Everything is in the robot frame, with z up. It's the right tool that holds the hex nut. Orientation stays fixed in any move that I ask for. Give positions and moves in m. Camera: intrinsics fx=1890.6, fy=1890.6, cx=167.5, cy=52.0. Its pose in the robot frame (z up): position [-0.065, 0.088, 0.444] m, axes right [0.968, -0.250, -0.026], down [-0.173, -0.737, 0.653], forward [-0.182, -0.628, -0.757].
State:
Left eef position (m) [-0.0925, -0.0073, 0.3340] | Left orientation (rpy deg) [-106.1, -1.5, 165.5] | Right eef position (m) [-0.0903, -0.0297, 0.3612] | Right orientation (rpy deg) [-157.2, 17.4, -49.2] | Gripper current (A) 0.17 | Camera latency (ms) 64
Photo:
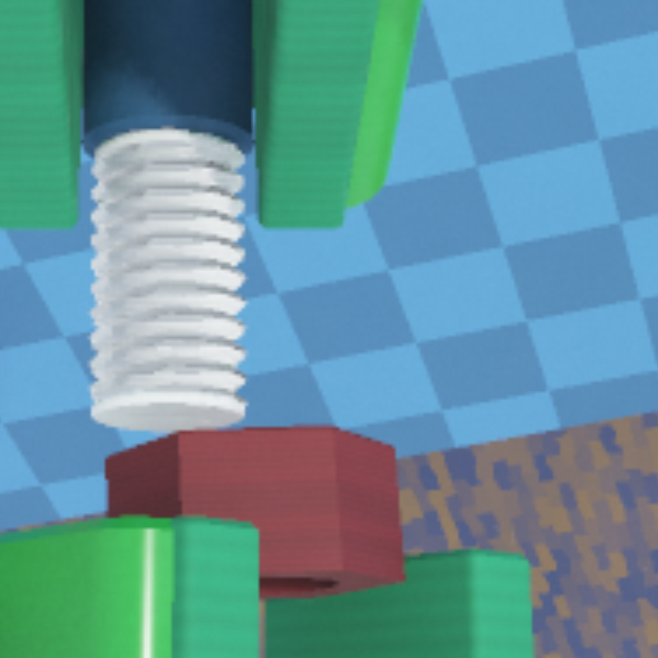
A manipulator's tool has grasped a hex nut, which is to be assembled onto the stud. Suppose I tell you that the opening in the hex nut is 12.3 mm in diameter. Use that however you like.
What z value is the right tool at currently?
0.3612 m

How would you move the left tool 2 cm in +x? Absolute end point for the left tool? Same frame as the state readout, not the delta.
[-0.0725, -0.0073, 0.3340]
